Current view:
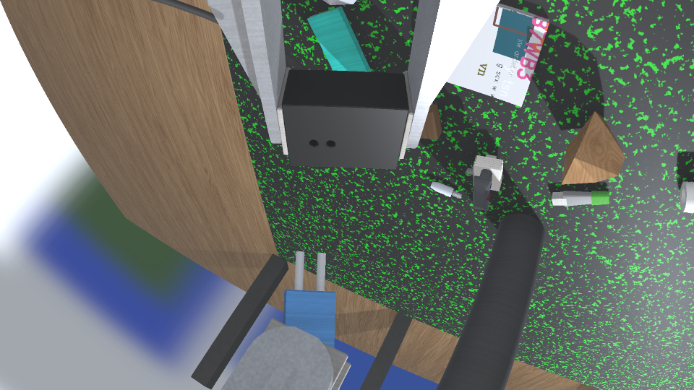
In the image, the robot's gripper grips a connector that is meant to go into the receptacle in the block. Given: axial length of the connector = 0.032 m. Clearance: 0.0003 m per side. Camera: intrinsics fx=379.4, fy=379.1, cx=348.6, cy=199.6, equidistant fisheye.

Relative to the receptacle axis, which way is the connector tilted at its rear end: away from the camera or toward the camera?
Away
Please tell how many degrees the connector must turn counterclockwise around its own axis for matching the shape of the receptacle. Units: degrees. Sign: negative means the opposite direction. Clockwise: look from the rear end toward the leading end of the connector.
13
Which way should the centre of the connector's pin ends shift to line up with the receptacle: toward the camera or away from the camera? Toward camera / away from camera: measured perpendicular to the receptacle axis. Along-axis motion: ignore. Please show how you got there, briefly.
Leading end at x=311, y=252, receptacle at x=322, y=143
Gap along the axis ≈ 36.9 mm
Pushed straight in, it lands at x=320, y=136
Its miss has a component of 6.9 px toward the camera
Scale that way ≈ 2.31 px/mm
Offset = 6.9 / 2.31 = 3.0 mm
Answer: Away
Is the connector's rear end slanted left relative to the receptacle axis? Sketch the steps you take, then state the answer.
Leading end at x=311, y=252
10 mm back along its center line: x=309, y=295
If it were straight, that would be at x=308, y=292
The difference has a component of 1.3 px right
At about 4.41 px/mm, that's 1.3 / 4.41 = 0.3 mm
Its rear end leans asin(0.3 / 10) = 2° that way, so its leading end points left
Answer: No
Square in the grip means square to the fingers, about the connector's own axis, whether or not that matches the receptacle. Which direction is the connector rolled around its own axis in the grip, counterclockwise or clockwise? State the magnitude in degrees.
Clockwise, 18 degrees
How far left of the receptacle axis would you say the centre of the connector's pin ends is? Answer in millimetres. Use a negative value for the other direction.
0.6
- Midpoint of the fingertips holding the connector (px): x=313, y=342
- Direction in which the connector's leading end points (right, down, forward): [0.03, -0.97, 0.25]
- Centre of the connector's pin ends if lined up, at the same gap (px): x=313, y=258
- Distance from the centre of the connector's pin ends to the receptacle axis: 3.0 mm
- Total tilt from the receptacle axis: 19 degrees
